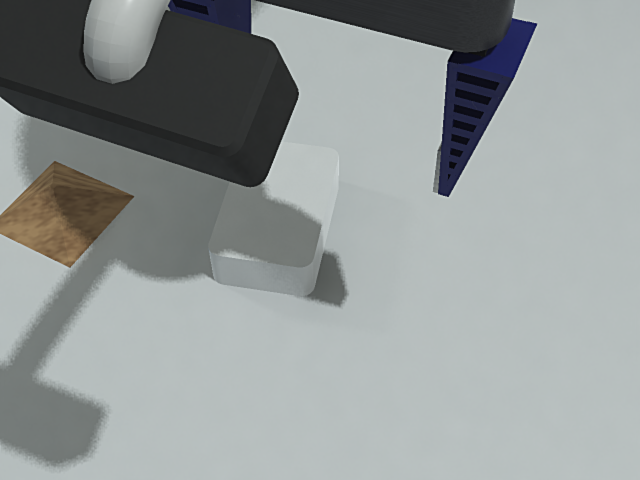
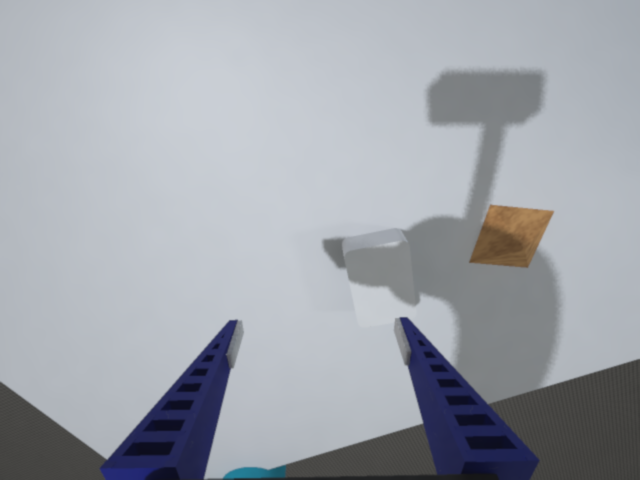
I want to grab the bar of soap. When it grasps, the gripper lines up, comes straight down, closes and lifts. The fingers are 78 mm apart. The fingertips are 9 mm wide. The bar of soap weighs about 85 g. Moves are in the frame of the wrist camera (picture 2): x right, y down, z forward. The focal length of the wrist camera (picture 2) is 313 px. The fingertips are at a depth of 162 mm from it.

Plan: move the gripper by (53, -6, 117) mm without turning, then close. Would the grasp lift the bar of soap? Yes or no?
Yes

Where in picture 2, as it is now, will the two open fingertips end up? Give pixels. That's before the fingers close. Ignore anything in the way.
(334, 282) and (422, 281)

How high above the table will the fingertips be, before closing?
15 mm

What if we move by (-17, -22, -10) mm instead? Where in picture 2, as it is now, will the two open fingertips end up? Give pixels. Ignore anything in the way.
(203, 286) and (364, 284)

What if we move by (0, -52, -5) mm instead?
(241, 224) and (396, 222)
